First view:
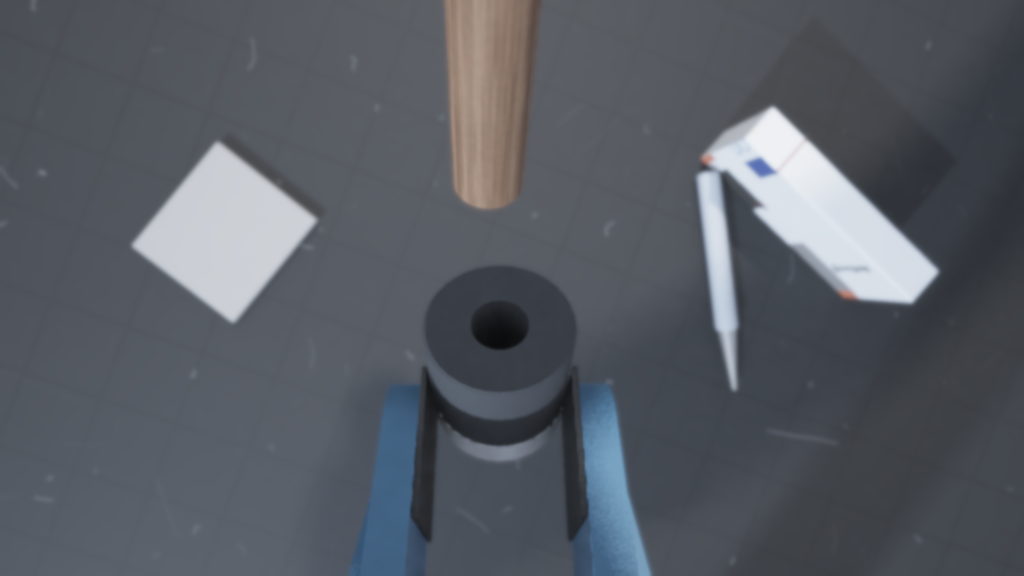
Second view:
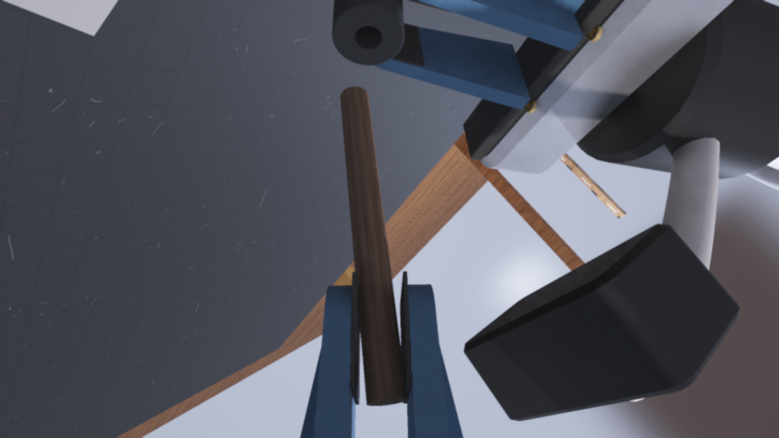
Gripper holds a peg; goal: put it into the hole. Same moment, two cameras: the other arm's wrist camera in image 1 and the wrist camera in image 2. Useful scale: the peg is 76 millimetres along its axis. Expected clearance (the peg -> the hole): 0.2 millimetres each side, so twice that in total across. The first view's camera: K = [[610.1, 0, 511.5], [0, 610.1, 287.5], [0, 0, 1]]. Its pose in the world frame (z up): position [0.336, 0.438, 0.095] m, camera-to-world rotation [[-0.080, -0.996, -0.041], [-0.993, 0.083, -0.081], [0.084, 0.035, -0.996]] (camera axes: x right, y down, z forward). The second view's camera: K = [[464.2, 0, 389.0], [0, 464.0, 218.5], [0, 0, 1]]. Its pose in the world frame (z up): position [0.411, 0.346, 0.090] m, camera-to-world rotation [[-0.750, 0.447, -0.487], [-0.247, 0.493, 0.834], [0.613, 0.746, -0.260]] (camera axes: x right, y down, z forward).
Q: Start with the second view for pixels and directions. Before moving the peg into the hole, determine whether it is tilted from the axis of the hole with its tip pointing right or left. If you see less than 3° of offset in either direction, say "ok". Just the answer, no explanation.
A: Left

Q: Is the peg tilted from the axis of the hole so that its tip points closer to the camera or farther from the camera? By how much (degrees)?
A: 0°

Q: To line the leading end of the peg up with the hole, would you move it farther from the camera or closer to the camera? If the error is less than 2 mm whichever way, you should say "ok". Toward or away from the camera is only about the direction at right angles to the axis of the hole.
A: ok

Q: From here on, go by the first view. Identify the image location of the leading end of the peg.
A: (488, 181)

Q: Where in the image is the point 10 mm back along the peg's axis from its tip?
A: (490, 110)

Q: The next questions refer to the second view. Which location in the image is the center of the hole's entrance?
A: (368, 37)

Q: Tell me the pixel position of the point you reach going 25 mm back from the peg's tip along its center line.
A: (362, 174)

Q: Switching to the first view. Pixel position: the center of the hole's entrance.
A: (499, 324)

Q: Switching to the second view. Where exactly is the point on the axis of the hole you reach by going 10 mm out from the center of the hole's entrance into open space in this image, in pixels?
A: (368, 61)

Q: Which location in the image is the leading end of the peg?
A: (354, 97)

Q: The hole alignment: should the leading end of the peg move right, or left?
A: Right

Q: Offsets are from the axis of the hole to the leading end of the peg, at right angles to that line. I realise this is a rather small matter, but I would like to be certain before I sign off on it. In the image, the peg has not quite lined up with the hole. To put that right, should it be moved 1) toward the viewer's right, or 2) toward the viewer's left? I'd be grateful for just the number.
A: 1

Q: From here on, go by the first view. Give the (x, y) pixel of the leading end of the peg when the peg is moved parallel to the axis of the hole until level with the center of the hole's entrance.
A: (490, 303)

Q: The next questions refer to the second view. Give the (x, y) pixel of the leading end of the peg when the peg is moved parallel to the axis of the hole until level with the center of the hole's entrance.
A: (355, 38)

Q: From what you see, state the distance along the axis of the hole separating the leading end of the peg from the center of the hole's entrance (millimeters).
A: 23.2

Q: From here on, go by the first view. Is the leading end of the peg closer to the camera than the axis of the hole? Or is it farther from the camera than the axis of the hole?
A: Farther

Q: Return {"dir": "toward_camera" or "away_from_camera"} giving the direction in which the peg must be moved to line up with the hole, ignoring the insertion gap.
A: {"dir": "toward_camera"}
